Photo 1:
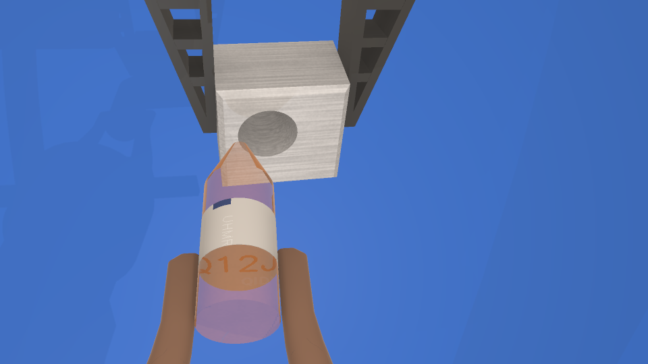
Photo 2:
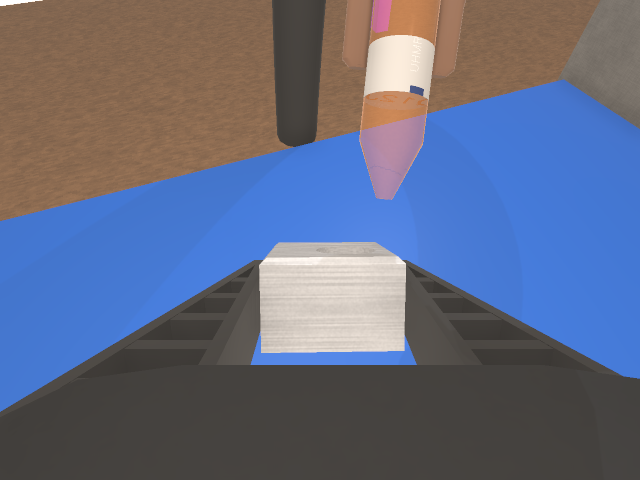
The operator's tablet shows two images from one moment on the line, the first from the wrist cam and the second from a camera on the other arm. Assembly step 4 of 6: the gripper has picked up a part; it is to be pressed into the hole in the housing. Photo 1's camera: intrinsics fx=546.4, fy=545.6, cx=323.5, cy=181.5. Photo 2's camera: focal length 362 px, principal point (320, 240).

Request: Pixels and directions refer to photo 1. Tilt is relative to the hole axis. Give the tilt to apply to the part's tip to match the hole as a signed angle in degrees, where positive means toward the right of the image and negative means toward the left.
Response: -6°
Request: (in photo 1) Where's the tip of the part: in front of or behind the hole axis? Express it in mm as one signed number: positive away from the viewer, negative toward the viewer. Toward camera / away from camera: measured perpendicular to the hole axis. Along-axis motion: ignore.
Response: -10.9
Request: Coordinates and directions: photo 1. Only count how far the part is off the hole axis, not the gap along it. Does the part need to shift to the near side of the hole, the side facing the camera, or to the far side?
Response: far
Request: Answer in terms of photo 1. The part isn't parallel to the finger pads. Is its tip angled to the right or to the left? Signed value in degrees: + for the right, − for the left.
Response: 1
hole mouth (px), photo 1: (268, 134)
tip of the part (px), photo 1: (239, 147)
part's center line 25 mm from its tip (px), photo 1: (239, 215)
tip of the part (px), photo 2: (384, 199)
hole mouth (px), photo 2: (345, 249)
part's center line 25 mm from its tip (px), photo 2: (394, 109)
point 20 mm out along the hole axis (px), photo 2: (345, 186)
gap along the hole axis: 15.9 mm
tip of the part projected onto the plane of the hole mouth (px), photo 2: (383, 254)
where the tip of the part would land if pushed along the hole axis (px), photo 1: (234, 111)
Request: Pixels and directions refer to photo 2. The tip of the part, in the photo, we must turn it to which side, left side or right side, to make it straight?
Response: right
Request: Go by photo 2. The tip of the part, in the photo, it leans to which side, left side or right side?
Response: left
